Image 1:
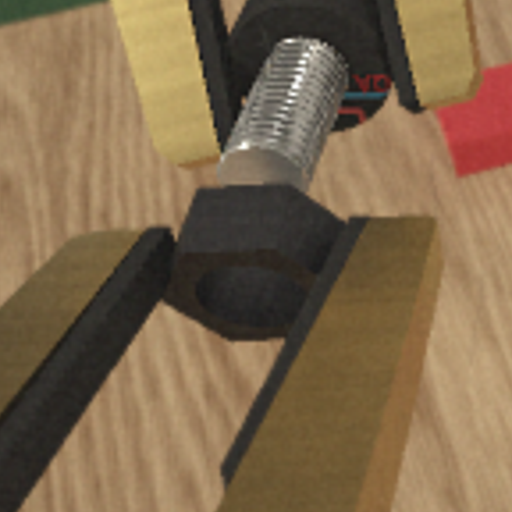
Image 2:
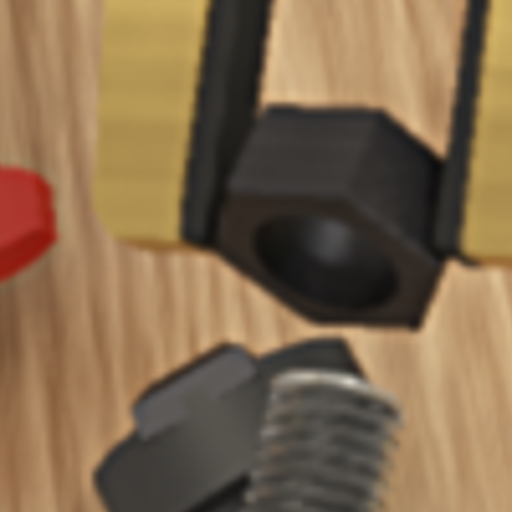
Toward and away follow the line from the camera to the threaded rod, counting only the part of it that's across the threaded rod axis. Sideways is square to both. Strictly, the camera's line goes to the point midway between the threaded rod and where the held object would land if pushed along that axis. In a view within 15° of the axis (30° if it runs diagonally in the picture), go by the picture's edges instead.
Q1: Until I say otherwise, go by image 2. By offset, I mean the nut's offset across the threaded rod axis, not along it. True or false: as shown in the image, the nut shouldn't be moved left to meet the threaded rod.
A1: True
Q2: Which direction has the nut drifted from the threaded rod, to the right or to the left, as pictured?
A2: It has drifted to the left.
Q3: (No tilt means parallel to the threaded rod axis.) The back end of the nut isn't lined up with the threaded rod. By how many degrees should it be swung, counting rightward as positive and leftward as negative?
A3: -7.6°
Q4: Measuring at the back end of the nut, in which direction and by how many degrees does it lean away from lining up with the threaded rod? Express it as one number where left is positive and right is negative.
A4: -7.6°
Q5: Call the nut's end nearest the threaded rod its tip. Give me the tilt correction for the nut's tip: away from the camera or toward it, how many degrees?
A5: Away from the camera, 13.8°
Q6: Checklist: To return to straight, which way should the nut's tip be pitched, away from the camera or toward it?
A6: The tip should be pitched 13.8° away from the camera.
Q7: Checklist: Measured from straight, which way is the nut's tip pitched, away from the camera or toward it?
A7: The tip is pitched 13.8° toward the camera.
